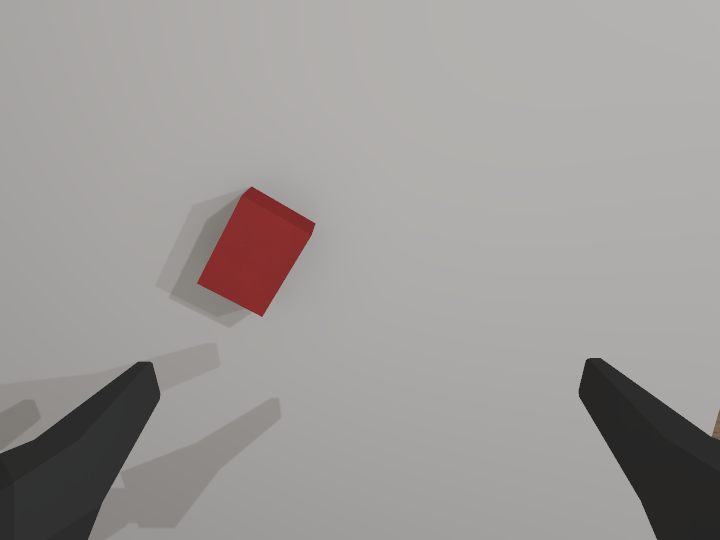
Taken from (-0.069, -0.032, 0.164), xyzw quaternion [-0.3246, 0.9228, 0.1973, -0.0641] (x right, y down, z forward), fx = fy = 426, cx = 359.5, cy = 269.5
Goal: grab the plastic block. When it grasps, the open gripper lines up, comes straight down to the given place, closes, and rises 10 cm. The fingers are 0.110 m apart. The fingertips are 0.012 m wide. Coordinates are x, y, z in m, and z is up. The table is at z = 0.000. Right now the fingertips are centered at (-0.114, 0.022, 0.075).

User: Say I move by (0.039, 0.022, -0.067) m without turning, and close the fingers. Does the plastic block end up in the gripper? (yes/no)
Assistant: yes
